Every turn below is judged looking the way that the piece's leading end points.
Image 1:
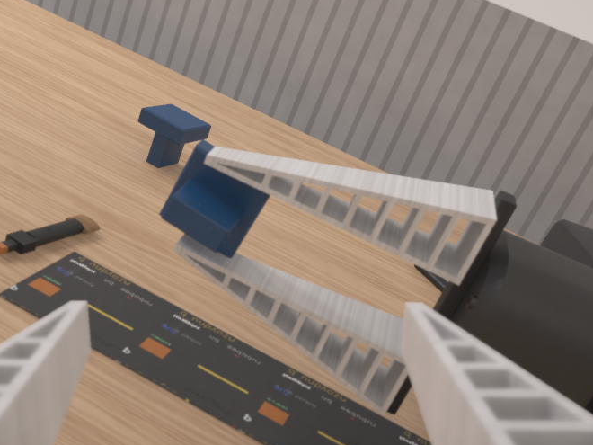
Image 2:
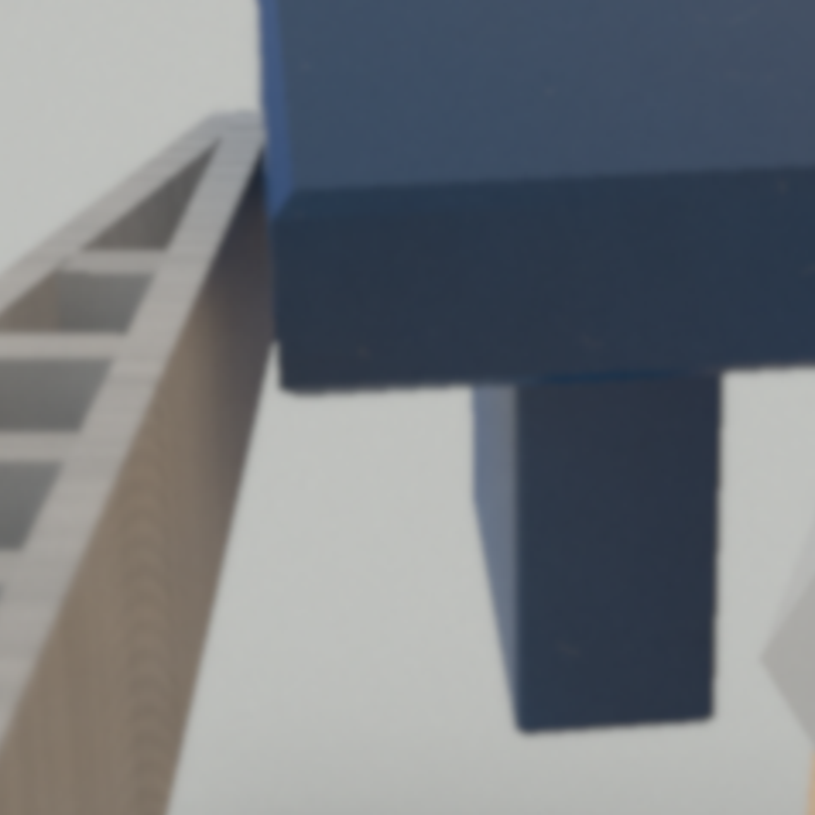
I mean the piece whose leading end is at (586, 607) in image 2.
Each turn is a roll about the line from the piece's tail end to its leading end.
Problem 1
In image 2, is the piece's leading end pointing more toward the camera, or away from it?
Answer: away

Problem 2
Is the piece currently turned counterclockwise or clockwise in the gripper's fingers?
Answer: counterclockwise
